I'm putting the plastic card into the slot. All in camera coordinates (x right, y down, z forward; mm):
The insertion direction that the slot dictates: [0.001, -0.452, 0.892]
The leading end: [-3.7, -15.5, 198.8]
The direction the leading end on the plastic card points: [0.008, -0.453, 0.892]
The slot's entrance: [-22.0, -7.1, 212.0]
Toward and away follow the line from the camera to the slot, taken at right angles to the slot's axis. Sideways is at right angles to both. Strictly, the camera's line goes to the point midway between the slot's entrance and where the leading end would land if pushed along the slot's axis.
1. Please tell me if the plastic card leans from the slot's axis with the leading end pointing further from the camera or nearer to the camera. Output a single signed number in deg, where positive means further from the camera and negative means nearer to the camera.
0

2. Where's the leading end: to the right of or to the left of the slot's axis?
Right

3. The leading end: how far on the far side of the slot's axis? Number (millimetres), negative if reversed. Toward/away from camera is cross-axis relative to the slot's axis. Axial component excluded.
-16
